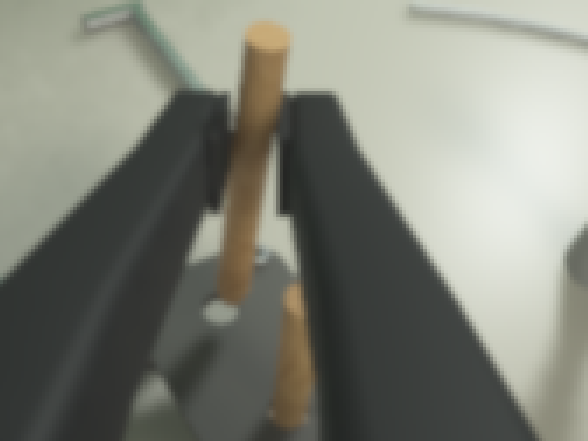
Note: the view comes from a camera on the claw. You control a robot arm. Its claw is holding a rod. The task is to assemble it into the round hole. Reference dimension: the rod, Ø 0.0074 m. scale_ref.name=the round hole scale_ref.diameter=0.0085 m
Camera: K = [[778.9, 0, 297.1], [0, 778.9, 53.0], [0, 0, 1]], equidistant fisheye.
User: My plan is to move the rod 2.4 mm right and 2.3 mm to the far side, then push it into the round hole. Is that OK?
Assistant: Not yet. That move goes the wrong way. Tilt the rod's top 3.4° left, pivoting on its bottom. Move the rod 2.4 mm left and 2.3 mm to the far side. Then slide it straight in.
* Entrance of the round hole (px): (221, 307)
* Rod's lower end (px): (231, 296)
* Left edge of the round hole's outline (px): (202, 306)
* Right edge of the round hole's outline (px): (239, 307)
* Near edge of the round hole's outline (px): (220, 322)
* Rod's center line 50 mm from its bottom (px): (253, 140)
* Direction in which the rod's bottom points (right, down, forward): [-0.14, 0.78, 0.61]
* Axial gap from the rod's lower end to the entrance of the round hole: 7.8 mm
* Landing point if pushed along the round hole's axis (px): (231, 315)
